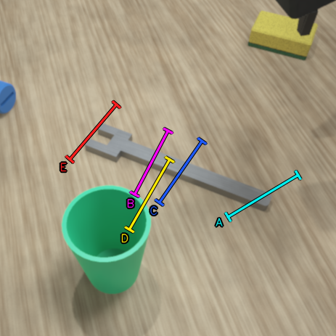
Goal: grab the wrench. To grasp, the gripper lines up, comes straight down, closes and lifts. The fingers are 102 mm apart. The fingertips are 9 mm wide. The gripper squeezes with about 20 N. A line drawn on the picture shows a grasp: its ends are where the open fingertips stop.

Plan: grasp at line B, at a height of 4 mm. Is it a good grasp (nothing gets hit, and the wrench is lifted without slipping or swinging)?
Yes.
